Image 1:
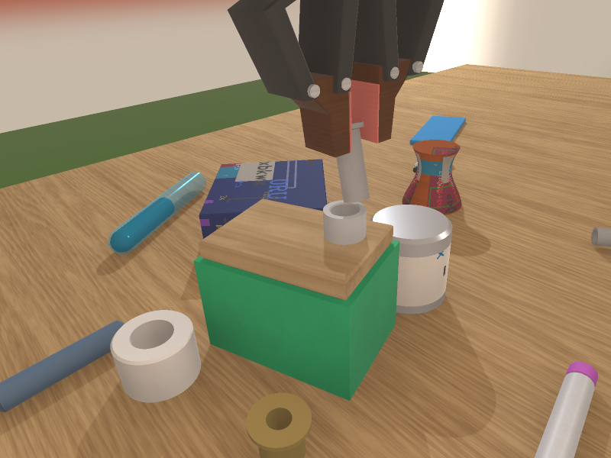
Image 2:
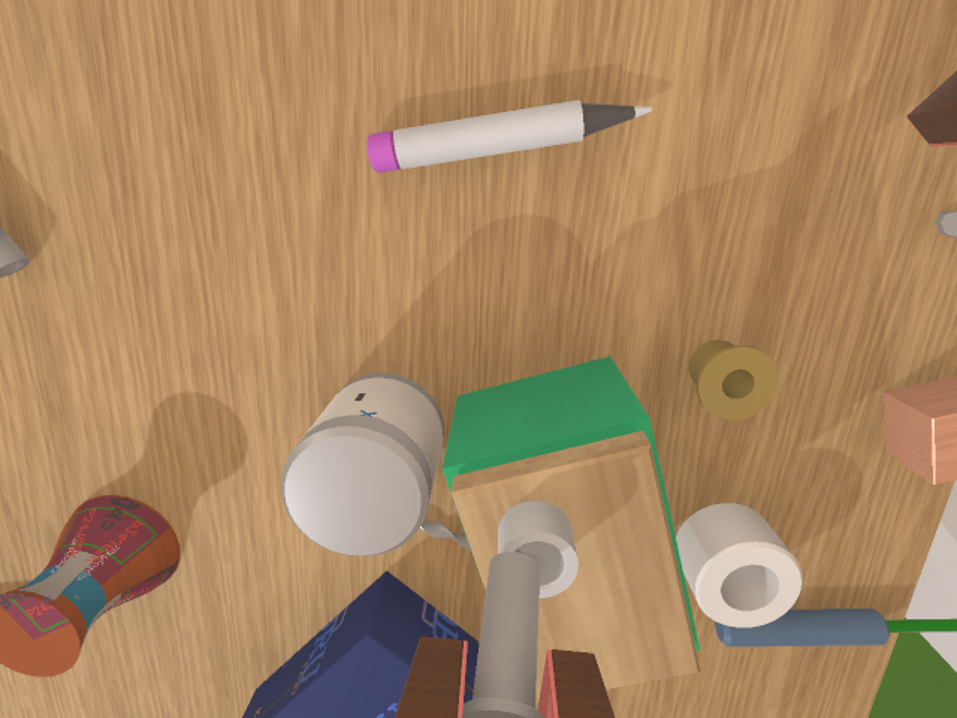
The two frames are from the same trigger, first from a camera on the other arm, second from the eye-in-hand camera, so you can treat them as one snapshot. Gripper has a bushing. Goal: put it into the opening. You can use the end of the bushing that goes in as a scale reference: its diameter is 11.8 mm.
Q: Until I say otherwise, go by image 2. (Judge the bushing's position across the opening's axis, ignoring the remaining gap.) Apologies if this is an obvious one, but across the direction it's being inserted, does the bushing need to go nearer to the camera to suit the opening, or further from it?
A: further
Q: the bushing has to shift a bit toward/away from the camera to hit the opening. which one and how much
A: away, 2.6 mm
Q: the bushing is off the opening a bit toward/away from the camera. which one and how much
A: toward, 2.6 mm
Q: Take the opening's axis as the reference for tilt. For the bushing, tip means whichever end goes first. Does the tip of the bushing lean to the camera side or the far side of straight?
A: It leans to the camera side, by 16°.
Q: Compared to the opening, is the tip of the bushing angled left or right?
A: Right.
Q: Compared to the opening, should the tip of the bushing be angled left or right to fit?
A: Left.
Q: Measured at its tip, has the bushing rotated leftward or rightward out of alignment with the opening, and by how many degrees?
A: Rightward, 6°
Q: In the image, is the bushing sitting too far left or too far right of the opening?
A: Left
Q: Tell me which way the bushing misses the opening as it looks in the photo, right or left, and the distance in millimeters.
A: Left, 5.5 millimeters
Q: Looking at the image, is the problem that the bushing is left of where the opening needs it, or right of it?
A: It's left of it.
